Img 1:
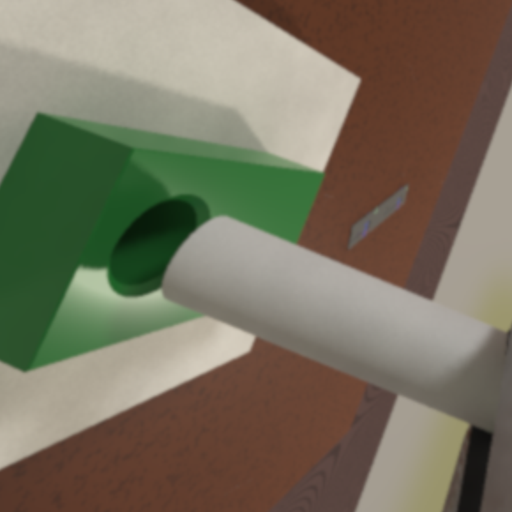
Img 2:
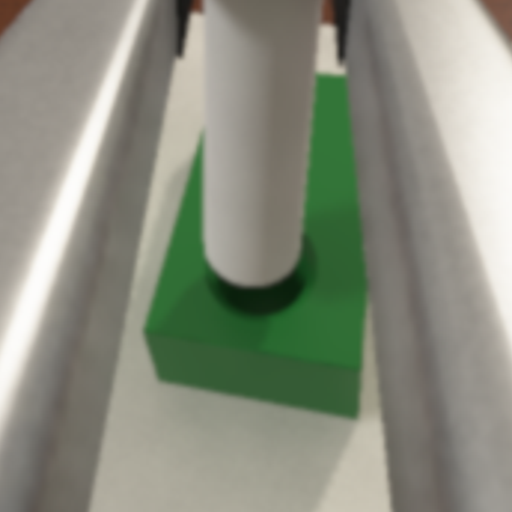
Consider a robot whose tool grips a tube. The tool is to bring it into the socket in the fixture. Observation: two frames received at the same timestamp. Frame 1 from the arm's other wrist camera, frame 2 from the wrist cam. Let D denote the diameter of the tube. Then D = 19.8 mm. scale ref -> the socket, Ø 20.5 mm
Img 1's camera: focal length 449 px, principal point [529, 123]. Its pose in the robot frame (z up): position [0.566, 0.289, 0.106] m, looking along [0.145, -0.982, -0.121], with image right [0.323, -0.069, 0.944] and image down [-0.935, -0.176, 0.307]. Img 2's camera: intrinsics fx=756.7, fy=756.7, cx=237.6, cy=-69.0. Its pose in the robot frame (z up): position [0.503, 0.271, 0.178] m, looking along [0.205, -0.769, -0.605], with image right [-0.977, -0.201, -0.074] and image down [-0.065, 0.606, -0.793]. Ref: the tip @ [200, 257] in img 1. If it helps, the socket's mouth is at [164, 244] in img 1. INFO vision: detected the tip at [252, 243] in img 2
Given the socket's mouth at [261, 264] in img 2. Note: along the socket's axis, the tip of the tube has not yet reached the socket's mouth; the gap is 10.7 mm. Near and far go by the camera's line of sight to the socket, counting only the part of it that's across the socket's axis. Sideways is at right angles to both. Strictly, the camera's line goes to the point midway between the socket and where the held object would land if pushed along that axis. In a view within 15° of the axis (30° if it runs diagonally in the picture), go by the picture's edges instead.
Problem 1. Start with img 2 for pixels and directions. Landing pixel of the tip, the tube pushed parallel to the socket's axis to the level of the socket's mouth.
[255, 270]

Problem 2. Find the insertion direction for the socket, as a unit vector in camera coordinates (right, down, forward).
[0.07, 0.79, 0.61]

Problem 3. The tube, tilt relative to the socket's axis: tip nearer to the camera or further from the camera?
Nearer

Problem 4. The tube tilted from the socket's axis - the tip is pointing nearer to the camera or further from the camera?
Nearer

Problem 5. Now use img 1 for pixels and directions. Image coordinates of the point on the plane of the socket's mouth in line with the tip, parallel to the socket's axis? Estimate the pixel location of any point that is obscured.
[160, 241]

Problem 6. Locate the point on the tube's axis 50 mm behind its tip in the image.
[404, 341]

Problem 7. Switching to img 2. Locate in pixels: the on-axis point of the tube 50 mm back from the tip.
[260, 53]

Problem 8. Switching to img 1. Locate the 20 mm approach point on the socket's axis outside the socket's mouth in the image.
[238, 274]

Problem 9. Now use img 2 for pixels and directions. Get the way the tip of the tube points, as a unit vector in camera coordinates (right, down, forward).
[-0.02, 0.87, 0.50]
